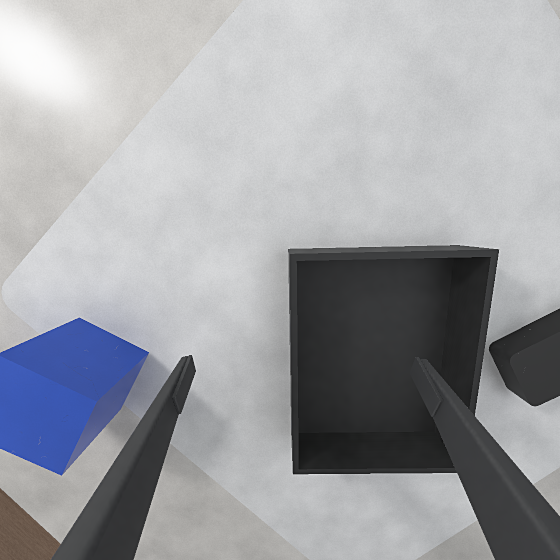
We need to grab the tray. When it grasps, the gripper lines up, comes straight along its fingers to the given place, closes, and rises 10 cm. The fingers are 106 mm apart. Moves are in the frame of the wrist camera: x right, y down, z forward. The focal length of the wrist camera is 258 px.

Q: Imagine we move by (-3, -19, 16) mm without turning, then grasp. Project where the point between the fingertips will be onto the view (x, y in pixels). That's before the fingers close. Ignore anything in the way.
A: (293, 320)

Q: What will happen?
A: The fingers miss it, and close on air.
